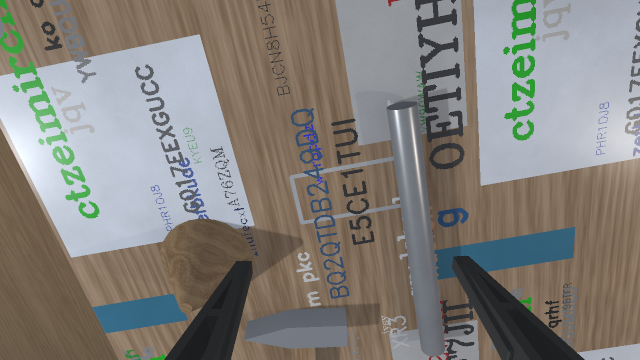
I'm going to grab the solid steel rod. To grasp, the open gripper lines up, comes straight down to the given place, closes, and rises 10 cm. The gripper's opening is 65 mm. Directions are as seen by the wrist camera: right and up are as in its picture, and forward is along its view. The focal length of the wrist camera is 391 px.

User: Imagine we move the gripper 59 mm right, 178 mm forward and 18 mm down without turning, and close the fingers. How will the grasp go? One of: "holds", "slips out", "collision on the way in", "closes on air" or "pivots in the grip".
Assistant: holds

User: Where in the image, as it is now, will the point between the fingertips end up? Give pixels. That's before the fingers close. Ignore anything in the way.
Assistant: (409, 238)

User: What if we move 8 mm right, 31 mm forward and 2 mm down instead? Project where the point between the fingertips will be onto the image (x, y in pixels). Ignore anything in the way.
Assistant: (366, 253)

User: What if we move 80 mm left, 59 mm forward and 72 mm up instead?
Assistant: (172, 86)
